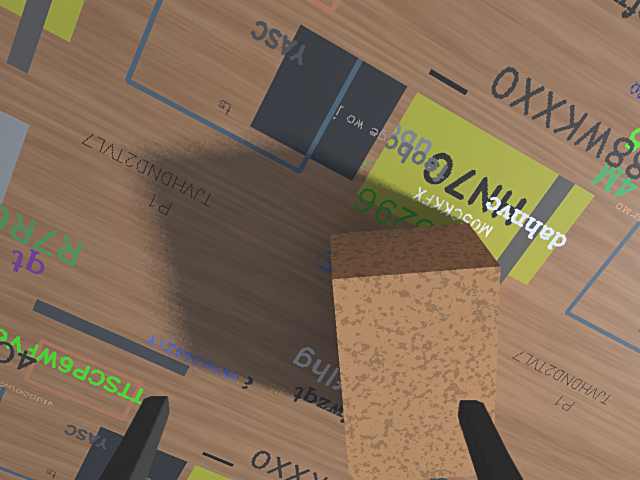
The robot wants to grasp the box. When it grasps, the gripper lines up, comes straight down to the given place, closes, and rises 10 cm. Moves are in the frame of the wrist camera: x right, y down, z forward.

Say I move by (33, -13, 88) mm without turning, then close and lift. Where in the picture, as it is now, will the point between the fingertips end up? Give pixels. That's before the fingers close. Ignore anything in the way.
(404, 299)

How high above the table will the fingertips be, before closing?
11 mm

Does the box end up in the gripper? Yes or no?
Yes

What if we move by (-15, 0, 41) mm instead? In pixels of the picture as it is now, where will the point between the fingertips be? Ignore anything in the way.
(261, 361)

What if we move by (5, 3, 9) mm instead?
(336, 409)

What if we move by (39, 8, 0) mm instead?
(500, 442)
